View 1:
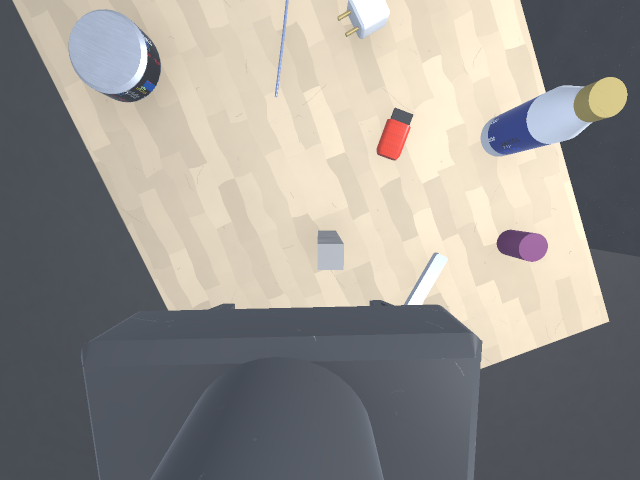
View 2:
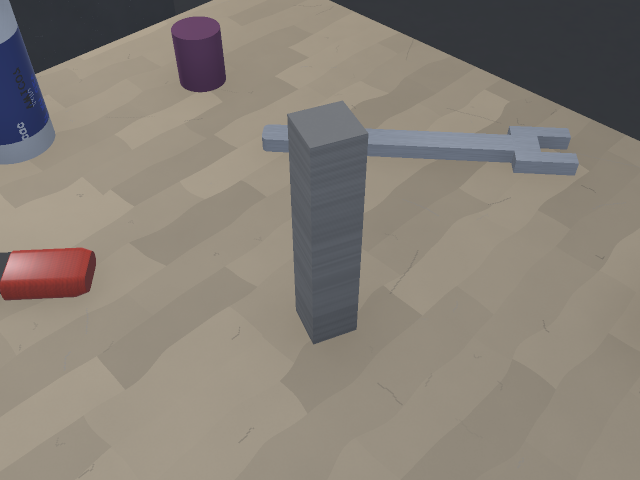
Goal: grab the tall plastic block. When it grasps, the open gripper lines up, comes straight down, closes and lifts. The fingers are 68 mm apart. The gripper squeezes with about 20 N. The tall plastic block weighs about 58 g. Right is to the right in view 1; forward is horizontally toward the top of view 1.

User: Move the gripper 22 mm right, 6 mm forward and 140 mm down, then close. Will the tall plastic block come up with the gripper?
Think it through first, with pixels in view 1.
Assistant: Open fingertips: (298, 249) and (366, 247)
Their height above the table: 84 mm
Way in: clear.
The fingers overlap it by 35 mm from their tips.
Width at the pads: 22 mm
Once gripped, the pads press on it head-on.
Weight: about 58 g
Center of mass: (328, 246), 2 mm horizontally from the middle of where it's gripped
The pads can hold that.
Answer: Yes.

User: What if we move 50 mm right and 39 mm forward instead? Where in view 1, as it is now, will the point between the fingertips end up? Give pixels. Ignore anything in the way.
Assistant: (403, 229)

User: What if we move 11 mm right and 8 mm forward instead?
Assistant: (324, 289)

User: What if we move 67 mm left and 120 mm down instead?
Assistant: (238, 258)

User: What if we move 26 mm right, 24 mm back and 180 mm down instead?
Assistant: (334, 268)
